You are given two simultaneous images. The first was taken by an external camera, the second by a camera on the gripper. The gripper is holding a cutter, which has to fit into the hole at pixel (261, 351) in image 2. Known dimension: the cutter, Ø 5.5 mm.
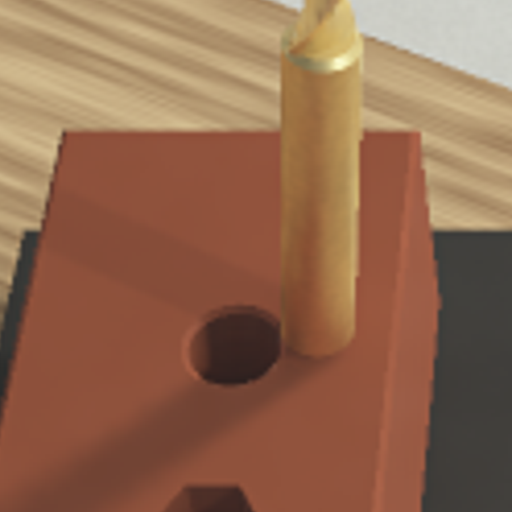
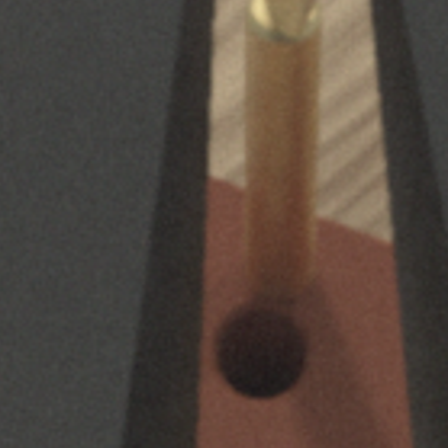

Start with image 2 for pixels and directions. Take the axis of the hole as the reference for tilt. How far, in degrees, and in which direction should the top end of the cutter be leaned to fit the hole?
2° to the left
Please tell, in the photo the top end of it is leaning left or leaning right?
right
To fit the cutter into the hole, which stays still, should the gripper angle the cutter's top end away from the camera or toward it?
Angle the top end 6 degrees toward the camera.
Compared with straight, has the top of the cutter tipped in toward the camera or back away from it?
It has tipped 6 degrees back away from the camera.
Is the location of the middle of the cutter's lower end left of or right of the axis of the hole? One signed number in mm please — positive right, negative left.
1.8
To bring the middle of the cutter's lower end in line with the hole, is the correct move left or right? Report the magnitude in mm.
left, 1.8 mm
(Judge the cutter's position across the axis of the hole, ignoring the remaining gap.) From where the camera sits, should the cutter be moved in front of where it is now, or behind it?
in front
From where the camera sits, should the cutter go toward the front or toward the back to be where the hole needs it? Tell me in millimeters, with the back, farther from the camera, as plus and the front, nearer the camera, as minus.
-5.9 mm
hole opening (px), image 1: (233, 345)
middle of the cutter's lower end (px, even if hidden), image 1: (317, 332)
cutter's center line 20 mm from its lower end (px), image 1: (320, 144)
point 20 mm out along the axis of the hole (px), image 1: (197, 158)
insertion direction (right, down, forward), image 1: [0.04, 0.71, 0.71]
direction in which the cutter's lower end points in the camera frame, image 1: [-0.07, 0.71, 0.70]
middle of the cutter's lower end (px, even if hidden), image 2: (280, 271)
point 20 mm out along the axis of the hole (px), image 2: (253, 212)
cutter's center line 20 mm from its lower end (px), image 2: (282, 103)
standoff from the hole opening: 0.4 mm
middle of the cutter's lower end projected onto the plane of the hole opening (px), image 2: (280, 273)
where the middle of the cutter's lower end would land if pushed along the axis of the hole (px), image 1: (317, 336)
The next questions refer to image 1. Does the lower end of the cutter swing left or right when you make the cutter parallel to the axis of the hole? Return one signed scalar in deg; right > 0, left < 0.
6
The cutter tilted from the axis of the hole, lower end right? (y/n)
no
